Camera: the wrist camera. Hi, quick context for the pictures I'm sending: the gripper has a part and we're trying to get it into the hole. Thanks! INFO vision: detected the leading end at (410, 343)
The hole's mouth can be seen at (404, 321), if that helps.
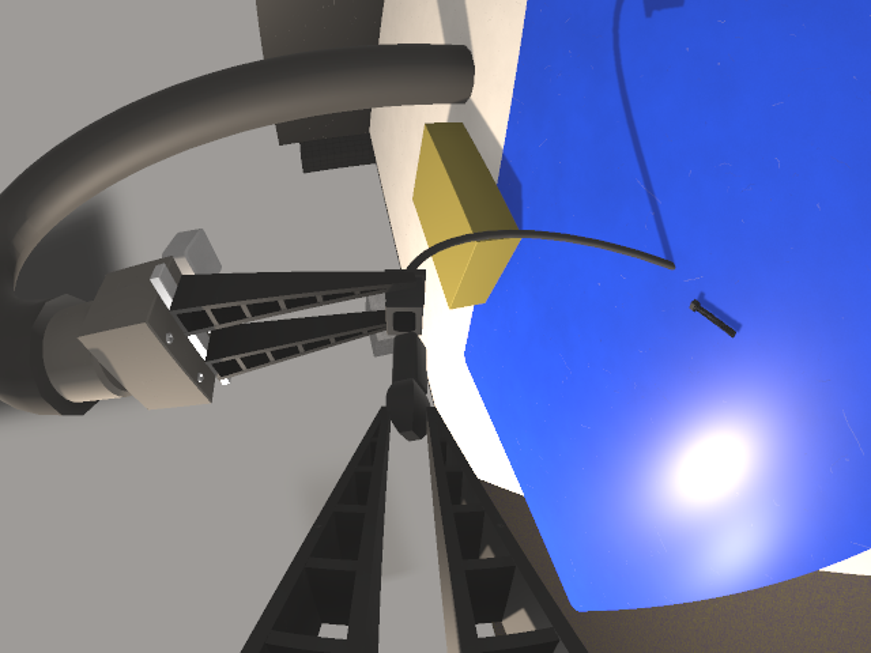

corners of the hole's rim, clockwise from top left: (392, 311), (416, 311), (415, 331), (393, 331)
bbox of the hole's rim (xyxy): [392, 311, 416, 331]
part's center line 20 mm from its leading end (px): (410, 384)
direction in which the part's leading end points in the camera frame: [-0.04, -0.77, 0.64]
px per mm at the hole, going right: 2.1
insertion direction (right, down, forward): [-0.04, -0.77, 0.64]
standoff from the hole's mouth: 20.8 mm
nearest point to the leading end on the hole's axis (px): (403, 358)
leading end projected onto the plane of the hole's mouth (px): (410, 306)
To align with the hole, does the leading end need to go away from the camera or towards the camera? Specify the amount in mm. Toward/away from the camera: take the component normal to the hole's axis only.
10.8 mm away
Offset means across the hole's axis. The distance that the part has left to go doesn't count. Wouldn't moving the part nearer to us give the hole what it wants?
No
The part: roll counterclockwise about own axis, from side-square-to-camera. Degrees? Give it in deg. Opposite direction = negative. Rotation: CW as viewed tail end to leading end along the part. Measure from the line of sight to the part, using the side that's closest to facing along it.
23
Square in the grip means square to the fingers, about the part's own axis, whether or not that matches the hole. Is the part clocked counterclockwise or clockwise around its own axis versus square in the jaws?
counterclockwise
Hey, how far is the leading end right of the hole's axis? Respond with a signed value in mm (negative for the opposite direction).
2.6
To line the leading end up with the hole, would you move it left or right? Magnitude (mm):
2.6 mm left
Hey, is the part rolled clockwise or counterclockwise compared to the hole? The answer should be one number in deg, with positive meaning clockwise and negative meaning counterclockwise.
-23
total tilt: 0°
